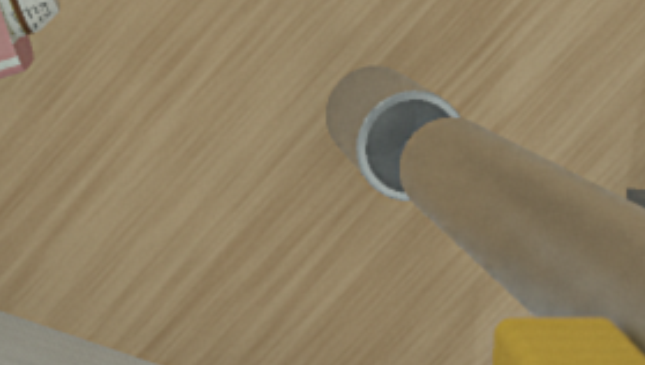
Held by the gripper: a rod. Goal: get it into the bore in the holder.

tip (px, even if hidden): (447, 166)
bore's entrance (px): (413, 146)
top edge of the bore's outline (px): (414, 99)
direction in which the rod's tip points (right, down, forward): [-0.06, -0.12, 0.99]
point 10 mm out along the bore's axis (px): (428, 159)
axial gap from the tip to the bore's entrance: 22.0 mm
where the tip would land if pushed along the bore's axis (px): (411, 137)

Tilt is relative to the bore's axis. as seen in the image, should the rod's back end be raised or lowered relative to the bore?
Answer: it should be lowered.

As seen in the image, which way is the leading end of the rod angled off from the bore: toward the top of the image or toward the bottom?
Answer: bottom

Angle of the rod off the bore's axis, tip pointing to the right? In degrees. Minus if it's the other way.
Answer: 1

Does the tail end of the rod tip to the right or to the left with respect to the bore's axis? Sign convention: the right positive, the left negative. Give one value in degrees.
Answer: -1
